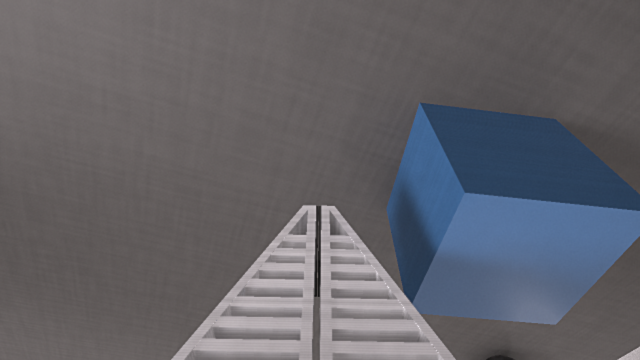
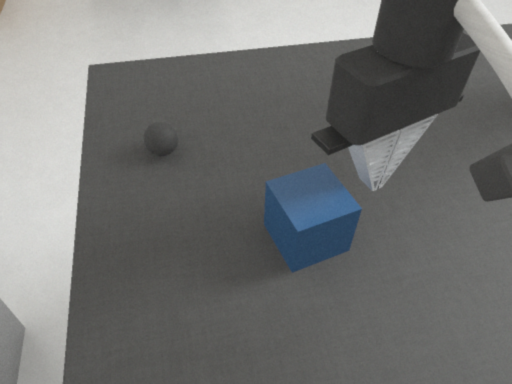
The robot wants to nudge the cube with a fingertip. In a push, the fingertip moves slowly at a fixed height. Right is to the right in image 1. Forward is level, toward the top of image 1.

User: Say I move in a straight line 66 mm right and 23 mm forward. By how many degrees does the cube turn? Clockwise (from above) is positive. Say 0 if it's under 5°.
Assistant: 41

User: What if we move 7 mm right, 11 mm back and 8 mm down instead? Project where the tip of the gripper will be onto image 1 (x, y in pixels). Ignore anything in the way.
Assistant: [335, 230]

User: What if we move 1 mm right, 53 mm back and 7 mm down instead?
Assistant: [322, 298]

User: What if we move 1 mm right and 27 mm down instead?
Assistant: [322, 177]

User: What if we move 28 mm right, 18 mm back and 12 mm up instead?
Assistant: [398, 285]
